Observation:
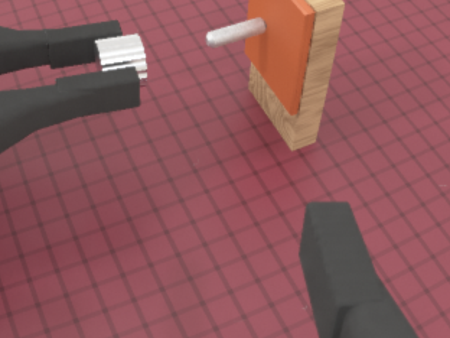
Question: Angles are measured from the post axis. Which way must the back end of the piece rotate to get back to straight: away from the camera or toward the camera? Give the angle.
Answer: Toward the camera, 3°

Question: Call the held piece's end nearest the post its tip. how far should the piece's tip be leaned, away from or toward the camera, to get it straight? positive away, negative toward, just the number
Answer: +3°

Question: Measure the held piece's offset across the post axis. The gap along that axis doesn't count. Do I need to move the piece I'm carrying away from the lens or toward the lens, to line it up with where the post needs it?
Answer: I need to move it away from the lens.

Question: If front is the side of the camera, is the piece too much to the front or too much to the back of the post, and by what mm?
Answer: Too much to the front, 2.7 mm.

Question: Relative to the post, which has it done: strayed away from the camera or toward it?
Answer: toward

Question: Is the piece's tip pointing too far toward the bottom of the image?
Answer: Yes

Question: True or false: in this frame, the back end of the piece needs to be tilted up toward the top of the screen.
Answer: False
